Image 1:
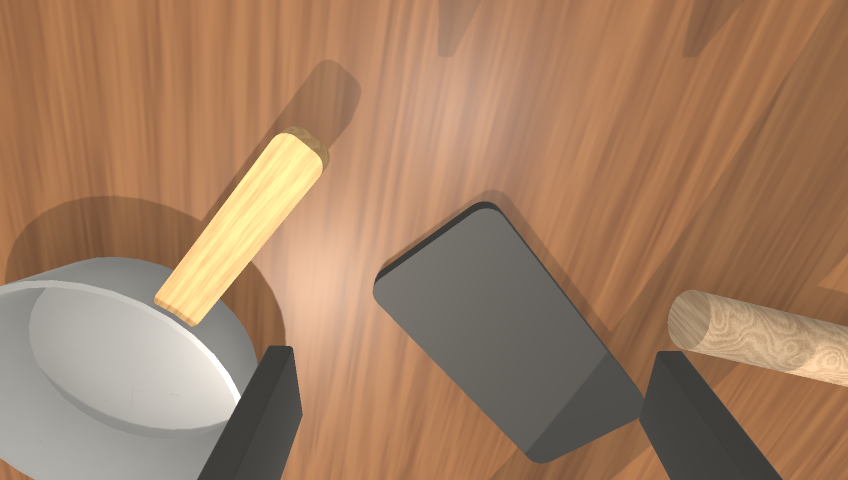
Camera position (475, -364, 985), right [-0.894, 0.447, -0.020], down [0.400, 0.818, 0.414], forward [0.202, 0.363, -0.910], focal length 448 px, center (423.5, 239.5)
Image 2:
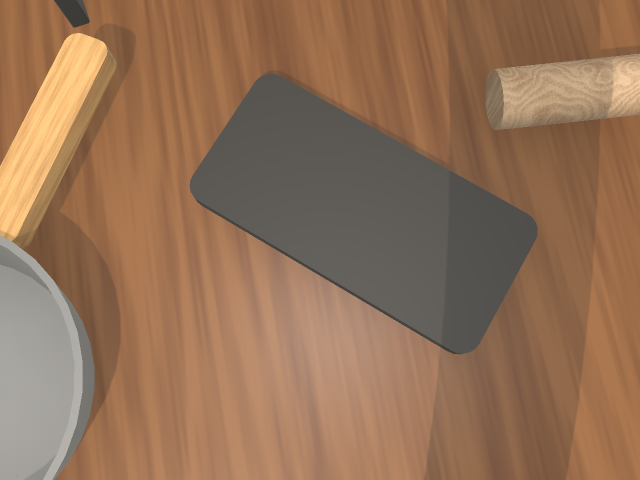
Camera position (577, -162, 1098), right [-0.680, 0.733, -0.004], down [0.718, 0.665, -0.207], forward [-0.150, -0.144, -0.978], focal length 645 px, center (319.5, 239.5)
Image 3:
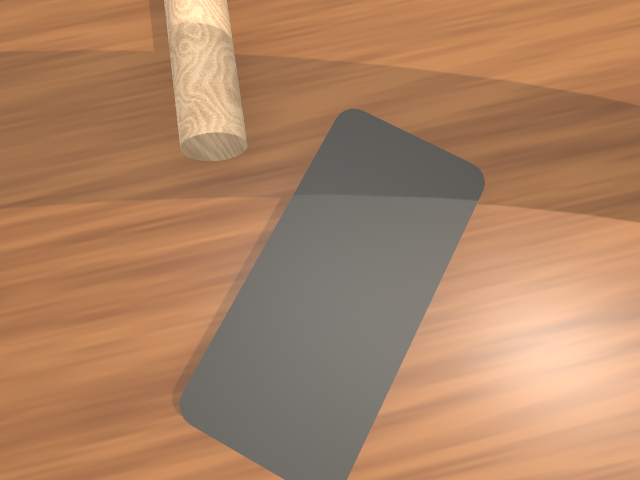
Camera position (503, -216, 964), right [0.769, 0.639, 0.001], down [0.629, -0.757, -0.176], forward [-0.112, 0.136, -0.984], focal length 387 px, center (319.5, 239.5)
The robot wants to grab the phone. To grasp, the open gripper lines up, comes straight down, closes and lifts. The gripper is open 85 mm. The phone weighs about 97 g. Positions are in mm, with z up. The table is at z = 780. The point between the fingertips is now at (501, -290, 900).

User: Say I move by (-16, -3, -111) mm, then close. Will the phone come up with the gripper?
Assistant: No.

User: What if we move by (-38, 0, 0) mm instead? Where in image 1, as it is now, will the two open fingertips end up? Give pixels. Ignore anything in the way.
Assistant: (436, 326) and (813, 330)

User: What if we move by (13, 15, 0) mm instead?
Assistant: (287, 437) and (611, 443)

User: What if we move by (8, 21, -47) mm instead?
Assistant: (348, 337) and (584, 340)

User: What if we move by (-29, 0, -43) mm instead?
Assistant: (412, 256) and (679, 258)

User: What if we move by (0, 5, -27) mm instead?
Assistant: (332, 331) and (612, 335)

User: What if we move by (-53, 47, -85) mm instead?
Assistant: (515, 279) and (714, 281)
